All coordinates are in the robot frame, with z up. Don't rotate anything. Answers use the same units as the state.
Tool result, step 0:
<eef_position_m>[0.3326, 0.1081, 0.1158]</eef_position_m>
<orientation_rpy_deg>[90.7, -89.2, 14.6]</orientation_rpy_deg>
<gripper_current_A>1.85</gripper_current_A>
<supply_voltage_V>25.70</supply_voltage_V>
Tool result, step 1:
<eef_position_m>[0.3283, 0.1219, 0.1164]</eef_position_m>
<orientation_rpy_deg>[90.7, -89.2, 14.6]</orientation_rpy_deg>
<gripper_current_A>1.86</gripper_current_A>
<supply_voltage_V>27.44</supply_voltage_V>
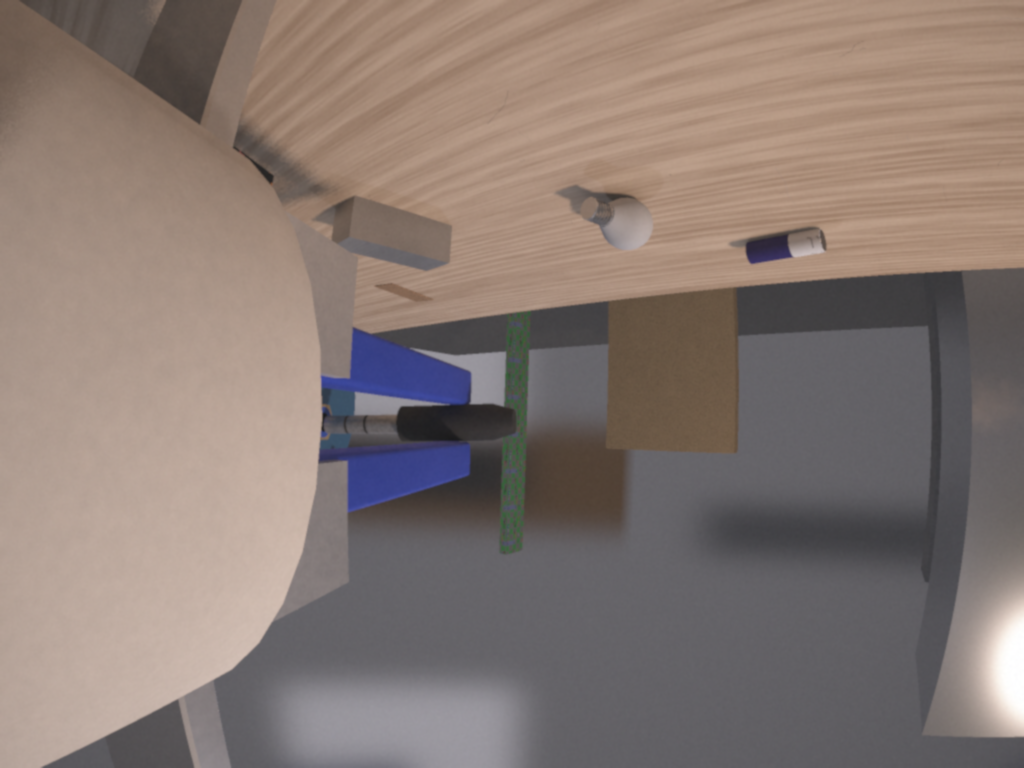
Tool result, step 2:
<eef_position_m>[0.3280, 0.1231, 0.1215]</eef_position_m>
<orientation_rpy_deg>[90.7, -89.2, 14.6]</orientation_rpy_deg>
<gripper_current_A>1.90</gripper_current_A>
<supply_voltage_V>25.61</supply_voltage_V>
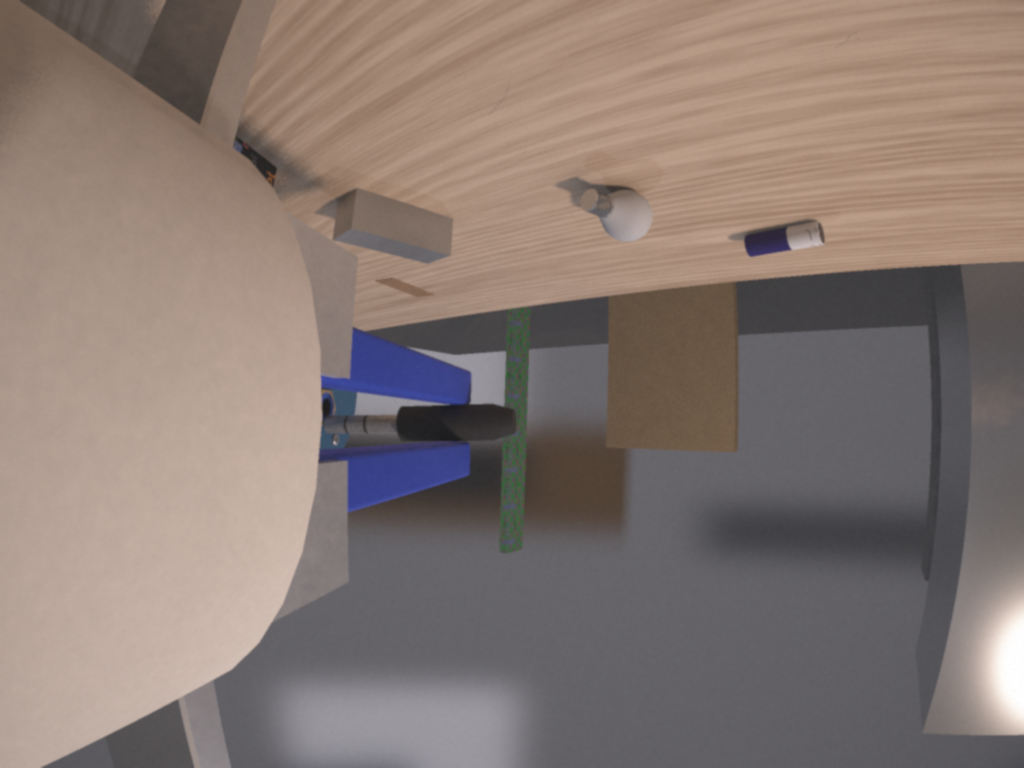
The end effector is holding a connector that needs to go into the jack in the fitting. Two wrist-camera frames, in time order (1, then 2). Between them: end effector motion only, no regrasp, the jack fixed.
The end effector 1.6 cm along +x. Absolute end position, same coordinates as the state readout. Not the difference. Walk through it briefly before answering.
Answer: Now at [0.3280, 0.1231, 0.1215]
Move by [0.0160, 0.0000, 0.0000]
x: 0.3280 + 0.0160 = 0.3440
y: 0.1231 + 0.0000 = 0.1231
z: 0.1215 + 0.0000 = 0.1215
Final answer: [0.3440, 0.1231, 0.1215]
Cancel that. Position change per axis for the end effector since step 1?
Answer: [-0.0003, 0.0012, 0.0051]
